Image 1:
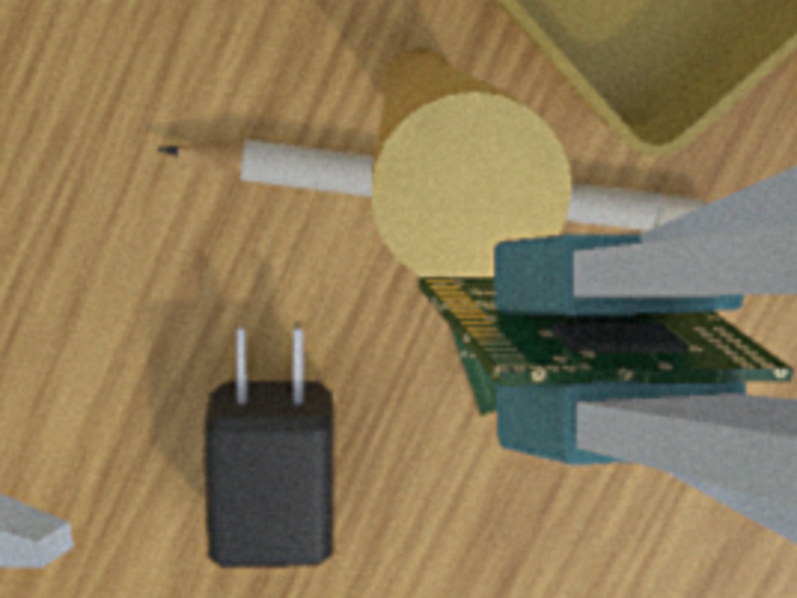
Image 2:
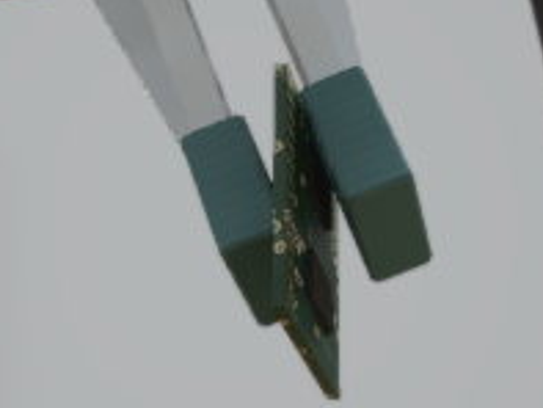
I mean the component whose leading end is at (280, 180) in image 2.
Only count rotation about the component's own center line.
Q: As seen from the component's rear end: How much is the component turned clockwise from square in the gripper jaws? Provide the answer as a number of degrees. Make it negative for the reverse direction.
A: -20
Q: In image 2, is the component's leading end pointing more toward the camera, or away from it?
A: Toward
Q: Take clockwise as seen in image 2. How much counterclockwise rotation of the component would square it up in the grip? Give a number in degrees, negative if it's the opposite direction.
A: 20
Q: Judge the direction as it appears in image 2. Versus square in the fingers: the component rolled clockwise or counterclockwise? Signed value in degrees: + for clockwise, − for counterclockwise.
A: 20
